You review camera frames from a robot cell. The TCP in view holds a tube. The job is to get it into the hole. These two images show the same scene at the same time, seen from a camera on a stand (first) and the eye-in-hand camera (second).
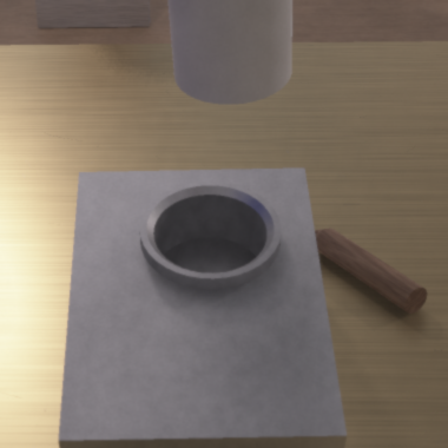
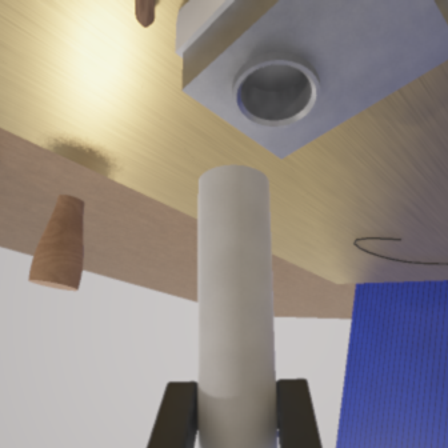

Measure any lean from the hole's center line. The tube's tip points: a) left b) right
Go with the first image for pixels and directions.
b
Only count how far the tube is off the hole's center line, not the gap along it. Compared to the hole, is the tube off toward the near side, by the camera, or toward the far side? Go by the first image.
Toward the far side, 20 mm.
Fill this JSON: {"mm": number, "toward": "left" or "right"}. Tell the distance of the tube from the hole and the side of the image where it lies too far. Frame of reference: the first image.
{"mm": 5, "toward": "right"}
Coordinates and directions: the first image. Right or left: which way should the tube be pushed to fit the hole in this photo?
It should be pushed to the left.
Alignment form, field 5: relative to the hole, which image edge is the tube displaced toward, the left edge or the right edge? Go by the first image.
Right edge
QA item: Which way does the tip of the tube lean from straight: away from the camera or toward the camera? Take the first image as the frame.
The tip leans 3° toward the camera.
